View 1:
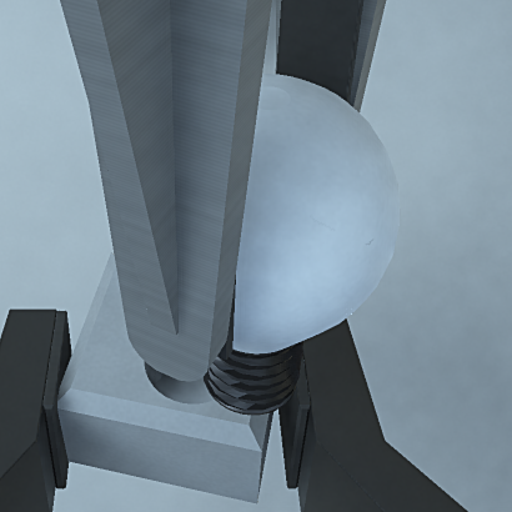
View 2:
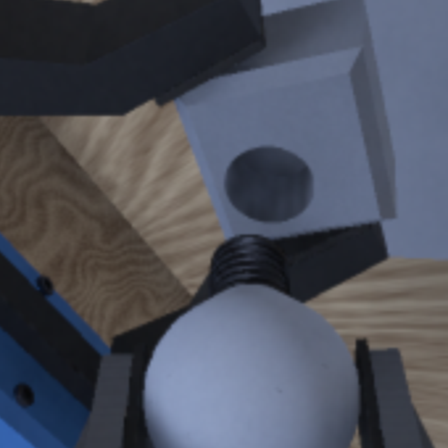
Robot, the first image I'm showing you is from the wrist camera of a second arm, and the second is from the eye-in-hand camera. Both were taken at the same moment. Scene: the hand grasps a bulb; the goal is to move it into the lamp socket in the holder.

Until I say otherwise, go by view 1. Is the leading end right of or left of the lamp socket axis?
Right
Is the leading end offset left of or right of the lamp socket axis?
Right
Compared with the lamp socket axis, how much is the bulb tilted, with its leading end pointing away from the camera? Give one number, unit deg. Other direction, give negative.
-7
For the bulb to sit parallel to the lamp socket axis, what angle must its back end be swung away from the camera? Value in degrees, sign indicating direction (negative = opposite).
-7
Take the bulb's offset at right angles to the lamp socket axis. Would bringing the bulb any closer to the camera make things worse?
Yes
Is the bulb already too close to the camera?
Yes
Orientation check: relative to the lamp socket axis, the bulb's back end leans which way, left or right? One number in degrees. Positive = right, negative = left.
1
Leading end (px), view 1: (250, 377)
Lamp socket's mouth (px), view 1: (193, 359)
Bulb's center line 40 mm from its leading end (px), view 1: (265, 159)
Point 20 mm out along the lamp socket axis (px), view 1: (190, 282)
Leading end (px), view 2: (249, 264)
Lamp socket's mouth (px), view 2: (269, 186)
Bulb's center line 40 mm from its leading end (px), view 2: (252, 437)
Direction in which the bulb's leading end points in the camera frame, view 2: [-0.02, -0.71, 0.70]
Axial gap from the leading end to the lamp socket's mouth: 8 mm
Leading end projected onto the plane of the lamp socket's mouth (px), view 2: (253, 236)
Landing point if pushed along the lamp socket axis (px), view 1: (248, 404)
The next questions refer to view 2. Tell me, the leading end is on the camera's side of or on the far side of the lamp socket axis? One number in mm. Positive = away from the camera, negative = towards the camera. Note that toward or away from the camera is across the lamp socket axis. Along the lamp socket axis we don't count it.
11
